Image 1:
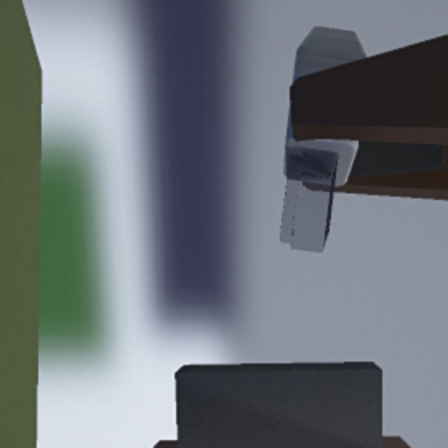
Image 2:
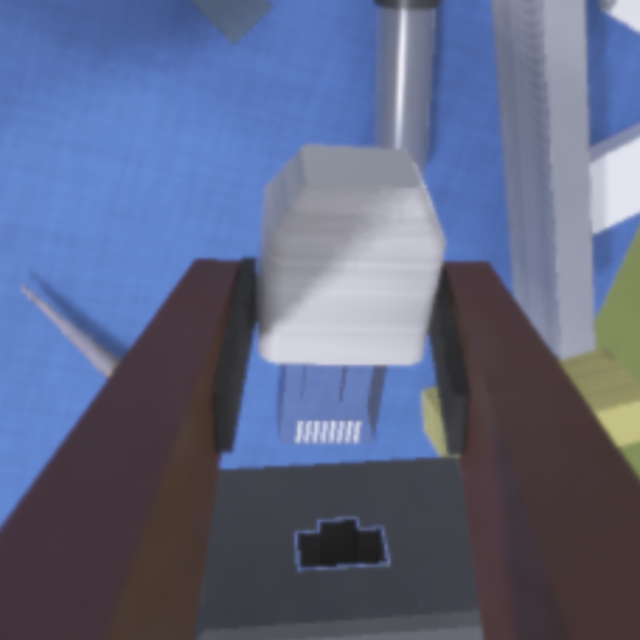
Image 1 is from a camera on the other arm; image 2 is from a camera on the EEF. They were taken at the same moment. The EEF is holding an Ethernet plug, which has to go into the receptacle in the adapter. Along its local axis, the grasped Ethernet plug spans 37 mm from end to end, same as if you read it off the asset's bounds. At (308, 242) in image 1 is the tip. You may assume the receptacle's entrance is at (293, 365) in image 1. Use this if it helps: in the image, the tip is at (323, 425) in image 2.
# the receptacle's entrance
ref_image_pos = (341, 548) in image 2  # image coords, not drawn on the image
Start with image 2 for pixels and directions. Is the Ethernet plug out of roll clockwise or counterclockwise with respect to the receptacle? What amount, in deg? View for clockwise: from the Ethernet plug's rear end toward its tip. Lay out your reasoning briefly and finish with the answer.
Across its tip, its midline runs from (277, 425) to (369, 425)
Matched to the receptacle, that would run from (277, 424) to (369, 426)
So it's rolled about 1° counterclockwise
Answer: 1° counterclockwise
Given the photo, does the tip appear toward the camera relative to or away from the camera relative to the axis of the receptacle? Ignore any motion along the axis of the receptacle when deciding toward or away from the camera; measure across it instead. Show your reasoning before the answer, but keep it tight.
Image 2: tip at (323, 425), receptacle at (341, 548)
Image 1: tip at (308, 242), receptacle at (293, 365)
Let g be the gap along the axis, d the offset away from image 2's camera, and s the offset to the right in image 2
s ≈ -2.5 mm
In image 2 it looks 14.6 mm out along the axis: 0.73 g + 0.68 d + 0.01 s = 14.6
In image 1 it looks 3.3 mm across the axis (right is positive): -1.0 d + 0.07 s = 3.3
Solving: g = 23.3 mm, d = -3.5 mm
Answer: toward
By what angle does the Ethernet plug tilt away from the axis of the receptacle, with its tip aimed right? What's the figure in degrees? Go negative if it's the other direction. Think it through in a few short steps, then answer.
Tip at (323, 425)
30 mm back along its center line: (352, 220)
If it were straight, that would be at (324, 203)
The difference has a component of 27.5 px right
At about 9.19 px/mm, that's 27.5 / 9.19 = 3.0 mm
Its rear end leans asin(3.0 / 30) = 6° that way, so its tip points left
Answer: -6
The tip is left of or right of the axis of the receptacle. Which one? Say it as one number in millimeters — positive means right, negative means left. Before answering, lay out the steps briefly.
Tip at (323, 425), receptacle at (341, 548)
Gap along the axis ≈ 23.2 mm
Pushed straight in, it lands at (323, 566)
Its miss has a component of 18.0 px left
Scale that way ≈ 7.35 px/mm
Offset = 18.0 / 7.35 = 2.4 mm
Answer: -2.4
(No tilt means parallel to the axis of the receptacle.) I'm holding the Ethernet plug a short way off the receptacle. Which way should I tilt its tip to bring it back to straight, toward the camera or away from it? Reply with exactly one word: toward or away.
toward
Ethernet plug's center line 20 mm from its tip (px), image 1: (320, 137)
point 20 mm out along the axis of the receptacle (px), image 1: (291, 262)
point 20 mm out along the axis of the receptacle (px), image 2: (343, 429)
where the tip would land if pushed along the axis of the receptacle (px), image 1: (309, 364)
